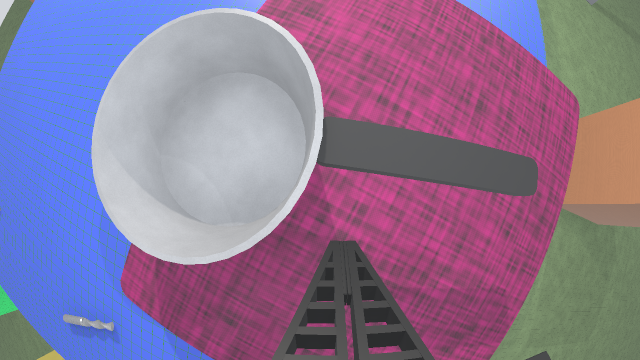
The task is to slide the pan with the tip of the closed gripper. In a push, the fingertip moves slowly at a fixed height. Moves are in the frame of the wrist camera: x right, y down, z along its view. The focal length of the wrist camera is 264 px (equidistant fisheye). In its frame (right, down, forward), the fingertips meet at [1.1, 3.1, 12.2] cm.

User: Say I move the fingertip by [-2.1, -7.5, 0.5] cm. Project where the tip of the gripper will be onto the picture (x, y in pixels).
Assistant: [299, 93]

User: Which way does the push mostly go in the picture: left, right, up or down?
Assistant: up

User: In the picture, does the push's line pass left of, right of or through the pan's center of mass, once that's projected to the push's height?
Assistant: Right of it

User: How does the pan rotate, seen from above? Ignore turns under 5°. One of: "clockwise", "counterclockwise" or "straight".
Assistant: counterclockwise
